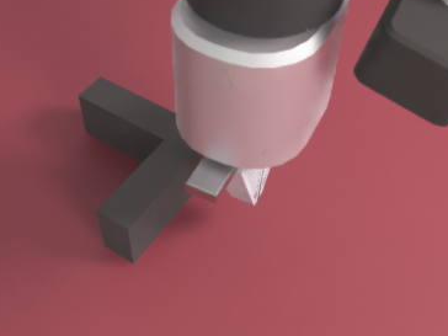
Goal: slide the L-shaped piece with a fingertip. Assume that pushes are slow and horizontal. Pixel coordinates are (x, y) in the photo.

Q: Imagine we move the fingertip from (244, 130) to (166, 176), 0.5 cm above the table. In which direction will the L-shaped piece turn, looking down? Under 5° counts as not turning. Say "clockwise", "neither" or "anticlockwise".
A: clockwise
